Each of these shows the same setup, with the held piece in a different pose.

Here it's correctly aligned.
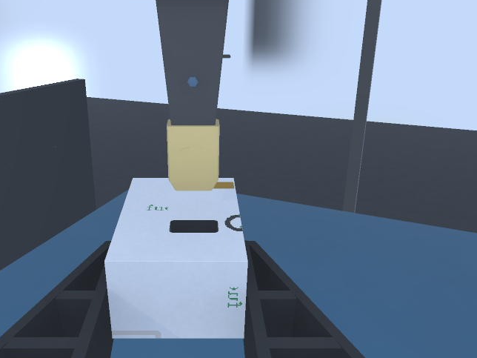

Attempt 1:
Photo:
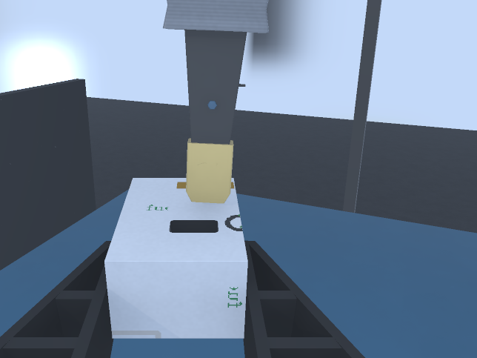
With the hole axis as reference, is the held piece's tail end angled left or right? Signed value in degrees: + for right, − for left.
2.2
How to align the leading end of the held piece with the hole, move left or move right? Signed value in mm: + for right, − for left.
-2.6
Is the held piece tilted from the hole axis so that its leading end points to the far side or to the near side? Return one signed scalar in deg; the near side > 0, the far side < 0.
6.5
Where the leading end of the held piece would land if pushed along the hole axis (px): [207, 207]
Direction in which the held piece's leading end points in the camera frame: [-0.04, 0.96, 0.28]

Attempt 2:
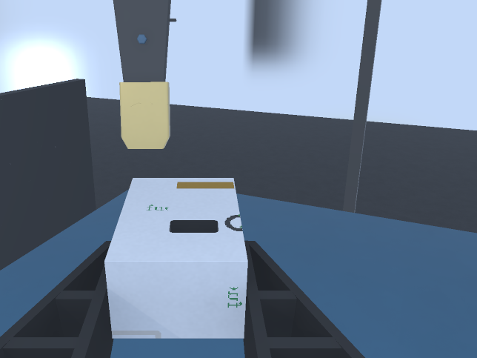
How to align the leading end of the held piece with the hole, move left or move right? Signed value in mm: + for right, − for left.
8.1
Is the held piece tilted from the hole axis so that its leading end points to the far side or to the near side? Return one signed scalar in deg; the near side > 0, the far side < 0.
14.7
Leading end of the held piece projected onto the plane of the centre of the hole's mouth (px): [149, 211]
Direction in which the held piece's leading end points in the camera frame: [0.01, 0.99, 0.14]

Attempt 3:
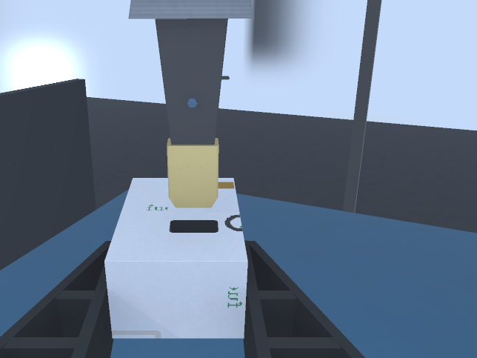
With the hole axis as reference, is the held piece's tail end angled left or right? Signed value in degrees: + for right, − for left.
-0.2
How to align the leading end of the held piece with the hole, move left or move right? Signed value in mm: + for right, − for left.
0.0
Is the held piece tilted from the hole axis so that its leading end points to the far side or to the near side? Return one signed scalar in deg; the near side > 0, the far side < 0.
0.2
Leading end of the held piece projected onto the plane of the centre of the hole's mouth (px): [193, 226]
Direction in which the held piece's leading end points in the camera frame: [0.00, 0.92, 0.39]
